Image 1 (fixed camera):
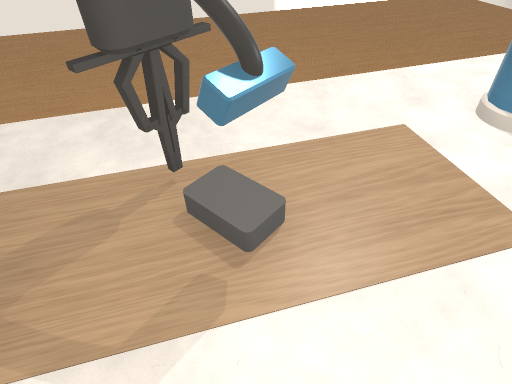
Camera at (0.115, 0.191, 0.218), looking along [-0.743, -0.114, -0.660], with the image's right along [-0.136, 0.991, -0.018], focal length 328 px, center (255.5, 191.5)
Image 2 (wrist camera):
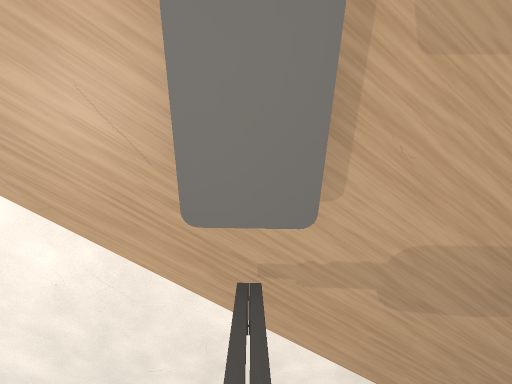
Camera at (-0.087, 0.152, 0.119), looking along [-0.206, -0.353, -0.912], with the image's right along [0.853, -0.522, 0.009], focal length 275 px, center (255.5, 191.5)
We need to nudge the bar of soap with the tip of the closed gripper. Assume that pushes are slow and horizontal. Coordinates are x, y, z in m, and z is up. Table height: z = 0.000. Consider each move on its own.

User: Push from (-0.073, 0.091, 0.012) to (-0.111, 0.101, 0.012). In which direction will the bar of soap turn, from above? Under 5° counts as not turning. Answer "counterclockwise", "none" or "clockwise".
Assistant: clockwise

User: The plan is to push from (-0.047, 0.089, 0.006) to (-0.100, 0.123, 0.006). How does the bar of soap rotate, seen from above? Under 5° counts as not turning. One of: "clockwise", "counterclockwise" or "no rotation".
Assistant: clockwise

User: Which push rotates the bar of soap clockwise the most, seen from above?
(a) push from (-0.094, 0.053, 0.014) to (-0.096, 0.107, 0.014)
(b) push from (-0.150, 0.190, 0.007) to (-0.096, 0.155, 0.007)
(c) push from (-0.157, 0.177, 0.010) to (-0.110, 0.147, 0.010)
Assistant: (b)

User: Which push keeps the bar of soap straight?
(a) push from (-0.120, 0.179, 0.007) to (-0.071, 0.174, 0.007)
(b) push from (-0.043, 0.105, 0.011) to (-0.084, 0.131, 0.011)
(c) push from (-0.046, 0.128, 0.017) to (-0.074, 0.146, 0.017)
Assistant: (b)

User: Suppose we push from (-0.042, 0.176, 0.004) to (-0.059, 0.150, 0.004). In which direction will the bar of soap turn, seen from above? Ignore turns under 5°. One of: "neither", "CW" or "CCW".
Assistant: CW
